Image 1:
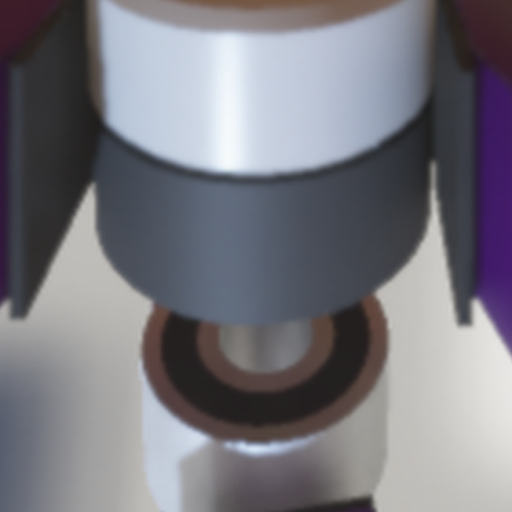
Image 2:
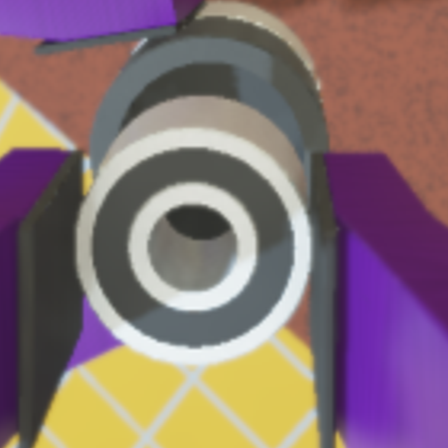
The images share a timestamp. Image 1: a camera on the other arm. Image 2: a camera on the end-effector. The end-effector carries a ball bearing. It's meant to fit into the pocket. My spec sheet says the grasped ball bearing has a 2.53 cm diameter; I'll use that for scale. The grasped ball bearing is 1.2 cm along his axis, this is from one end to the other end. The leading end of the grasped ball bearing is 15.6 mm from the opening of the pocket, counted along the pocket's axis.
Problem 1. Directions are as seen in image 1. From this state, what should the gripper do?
It's lined up and straight, so guide it straight in.
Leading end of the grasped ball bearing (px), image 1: (266, 333)
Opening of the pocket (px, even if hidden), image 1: (265, 197)
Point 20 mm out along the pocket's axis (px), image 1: (266, 373)
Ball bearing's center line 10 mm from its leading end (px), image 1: (266, 418)
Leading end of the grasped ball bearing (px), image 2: (202, 200)
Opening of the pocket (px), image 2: (209, 155)
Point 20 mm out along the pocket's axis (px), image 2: (197, 216)
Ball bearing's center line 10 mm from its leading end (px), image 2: (194, 238)
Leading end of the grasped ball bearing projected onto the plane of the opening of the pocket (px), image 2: (210, 155)
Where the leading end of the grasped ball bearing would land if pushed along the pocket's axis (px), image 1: (265, 195)
